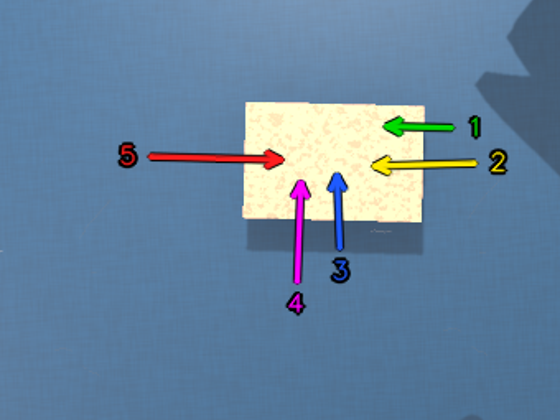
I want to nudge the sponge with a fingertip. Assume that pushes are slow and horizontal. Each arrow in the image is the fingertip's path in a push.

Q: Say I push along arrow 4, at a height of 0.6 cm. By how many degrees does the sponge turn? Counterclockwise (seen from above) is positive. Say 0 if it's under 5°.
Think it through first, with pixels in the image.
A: The push goes from (297, 281) to (300, 183).
In the image, it goes mostly up.
The center of mass is at (334, 160).
The push's line passes left of the center of mass.
Pushing up, left of the center of mass, turns it clockwise.
Answer: -15
